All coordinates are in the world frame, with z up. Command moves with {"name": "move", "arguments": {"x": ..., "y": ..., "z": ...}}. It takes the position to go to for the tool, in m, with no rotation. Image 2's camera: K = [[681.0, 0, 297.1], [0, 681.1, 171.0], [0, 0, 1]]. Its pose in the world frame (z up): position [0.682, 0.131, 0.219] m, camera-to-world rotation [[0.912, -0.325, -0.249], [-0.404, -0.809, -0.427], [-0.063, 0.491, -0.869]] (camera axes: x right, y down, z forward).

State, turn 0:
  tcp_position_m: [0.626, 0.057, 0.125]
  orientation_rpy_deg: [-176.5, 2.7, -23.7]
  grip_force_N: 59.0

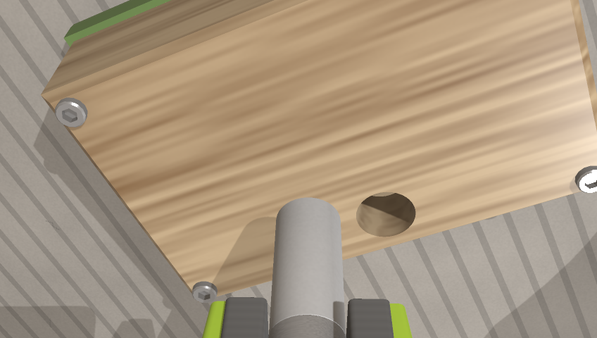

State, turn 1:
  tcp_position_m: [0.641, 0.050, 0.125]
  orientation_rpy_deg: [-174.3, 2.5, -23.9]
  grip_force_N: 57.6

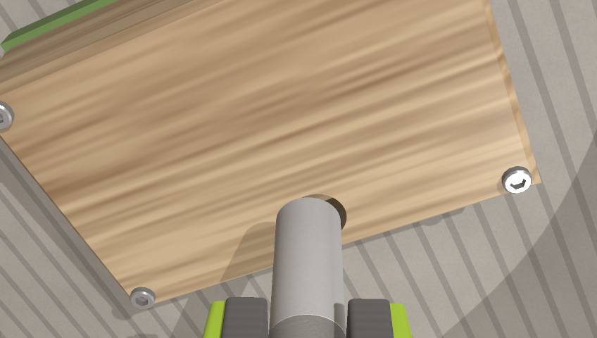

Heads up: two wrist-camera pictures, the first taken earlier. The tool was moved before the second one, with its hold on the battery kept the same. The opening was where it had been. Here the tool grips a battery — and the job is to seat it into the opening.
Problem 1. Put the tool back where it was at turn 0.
{"name": "move", "arguments": {"x": 0.626, "y": 0.057, "z": 0.125}}

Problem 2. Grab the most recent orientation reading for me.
[-174.3, 2.5, -23.9]

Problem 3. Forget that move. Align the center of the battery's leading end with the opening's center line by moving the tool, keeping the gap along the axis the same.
{"name": "move", "arguments": {"x": 0.638, "y": 0.038, "z": 0.124}}

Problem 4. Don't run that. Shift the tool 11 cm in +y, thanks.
{"name": "move", "arguments": {"x": 0.641, "y": 0.160, "z": 0.125}}
